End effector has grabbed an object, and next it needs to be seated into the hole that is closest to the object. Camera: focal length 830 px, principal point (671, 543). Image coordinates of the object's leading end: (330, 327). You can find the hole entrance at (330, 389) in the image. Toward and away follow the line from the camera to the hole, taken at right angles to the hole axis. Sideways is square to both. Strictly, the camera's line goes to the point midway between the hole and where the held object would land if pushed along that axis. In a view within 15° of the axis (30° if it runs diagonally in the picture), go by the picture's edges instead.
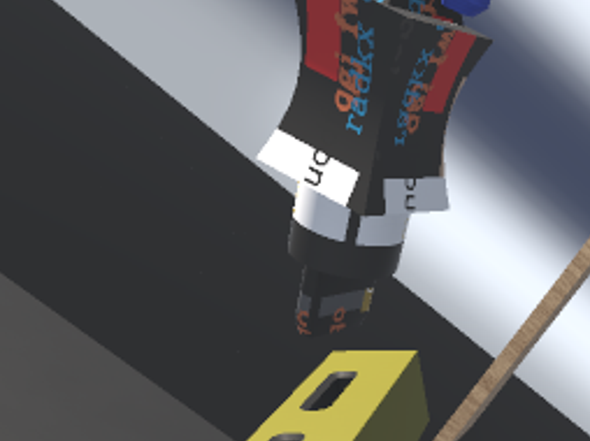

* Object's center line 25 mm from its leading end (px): (357, 197)
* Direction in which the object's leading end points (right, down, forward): [-0.39, 0.78, 0.49]
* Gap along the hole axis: 10 mm
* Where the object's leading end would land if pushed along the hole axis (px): (342, 378)

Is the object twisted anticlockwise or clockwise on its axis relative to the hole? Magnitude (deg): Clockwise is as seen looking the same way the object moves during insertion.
21° clockwise

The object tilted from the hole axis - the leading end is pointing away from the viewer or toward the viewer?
Away

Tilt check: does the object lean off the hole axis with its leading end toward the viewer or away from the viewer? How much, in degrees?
9° away

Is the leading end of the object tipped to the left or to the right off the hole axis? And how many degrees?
21° left

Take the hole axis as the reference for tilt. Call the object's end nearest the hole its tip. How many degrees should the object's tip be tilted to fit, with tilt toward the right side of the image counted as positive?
21°

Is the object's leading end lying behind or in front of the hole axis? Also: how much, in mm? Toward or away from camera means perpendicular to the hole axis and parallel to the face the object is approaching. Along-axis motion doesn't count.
5 mm behind

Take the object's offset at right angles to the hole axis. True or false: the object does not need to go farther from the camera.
True

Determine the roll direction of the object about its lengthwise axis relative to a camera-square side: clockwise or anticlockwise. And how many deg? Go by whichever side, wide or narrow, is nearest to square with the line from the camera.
35° clockwise
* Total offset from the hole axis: 6 mm
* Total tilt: 23°
